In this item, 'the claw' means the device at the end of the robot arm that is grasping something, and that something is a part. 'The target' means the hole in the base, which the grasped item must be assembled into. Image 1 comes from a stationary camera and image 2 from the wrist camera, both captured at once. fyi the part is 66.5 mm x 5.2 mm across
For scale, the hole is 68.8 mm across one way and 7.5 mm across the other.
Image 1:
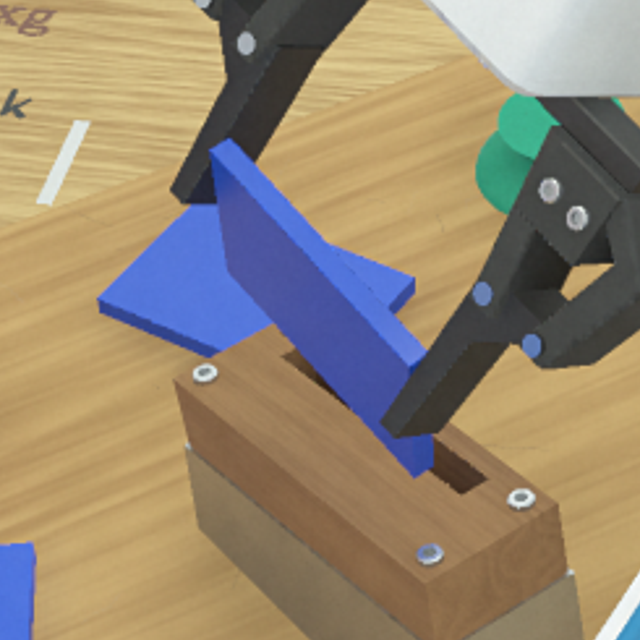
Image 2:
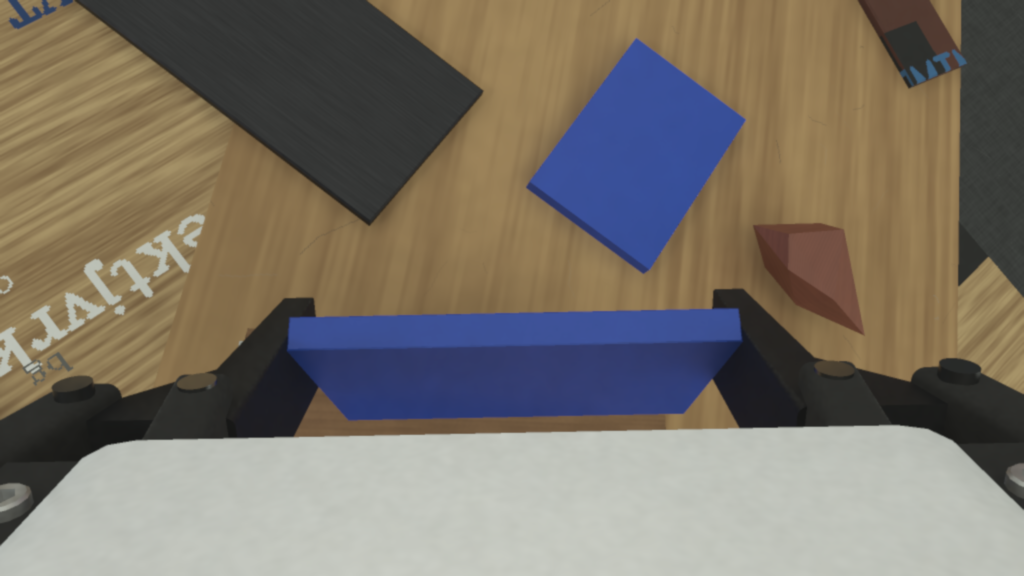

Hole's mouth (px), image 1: (381, 415)
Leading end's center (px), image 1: (328, 367)
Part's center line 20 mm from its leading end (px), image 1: (324, 318)
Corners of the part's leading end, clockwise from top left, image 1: (227, 271), (246, 259), (433, 466), (414, 479)
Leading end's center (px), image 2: (515, 404)
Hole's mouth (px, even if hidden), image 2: (483, 462)
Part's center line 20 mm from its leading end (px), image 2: (515, 377)
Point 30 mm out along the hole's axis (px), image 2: (535, 455)
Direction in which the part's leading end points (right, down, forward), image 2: [0.01, 0.38, 0.93]
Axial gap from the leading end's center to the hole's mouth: 19.6 mm
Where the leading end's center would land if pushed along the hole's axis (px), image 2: (484, 414)
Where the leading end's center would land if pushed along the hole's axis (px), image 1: (343, 437)
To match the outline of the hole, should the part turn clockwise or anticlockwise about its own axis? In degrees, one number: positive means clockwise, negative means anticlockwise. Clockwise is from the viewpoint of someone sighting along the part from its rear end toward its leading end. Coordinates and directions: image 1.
0
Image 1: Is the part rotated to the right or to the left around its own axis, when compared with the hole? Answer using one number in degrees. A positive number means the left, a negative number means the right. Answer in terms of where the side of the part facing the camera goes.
0
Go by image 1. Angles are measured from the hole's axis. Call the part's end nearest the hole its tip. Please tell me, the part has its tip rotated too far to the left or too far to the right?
Too far to the left.
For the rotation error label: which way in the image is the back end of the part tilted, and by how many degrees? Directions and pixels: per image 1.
Right, 3°
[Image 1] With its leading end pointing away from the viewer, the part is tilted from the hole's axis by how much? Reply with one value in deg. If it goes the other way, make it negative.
22
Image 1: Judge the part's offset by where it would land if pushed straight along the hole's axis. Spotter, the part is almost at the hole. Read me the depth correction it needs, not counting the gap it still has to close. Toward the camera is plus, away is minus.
-4.9 mm
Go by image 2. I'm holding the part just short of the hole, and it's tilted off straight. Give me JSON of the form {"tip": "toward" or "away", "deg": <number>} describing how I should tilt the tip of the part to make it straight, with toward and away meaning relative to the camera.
{"tip": "toward", "deg": 19}
